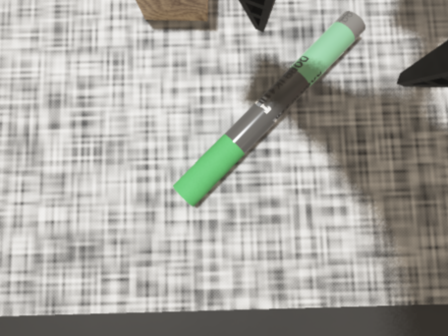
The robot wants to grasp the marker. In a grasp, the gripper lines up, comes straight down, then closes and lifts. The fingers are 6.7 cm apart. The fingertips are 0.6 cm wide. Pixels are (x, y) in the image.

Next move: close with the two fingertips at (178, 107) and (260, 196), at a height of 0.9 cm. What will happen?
It's held firmly, and lifts cleanly.
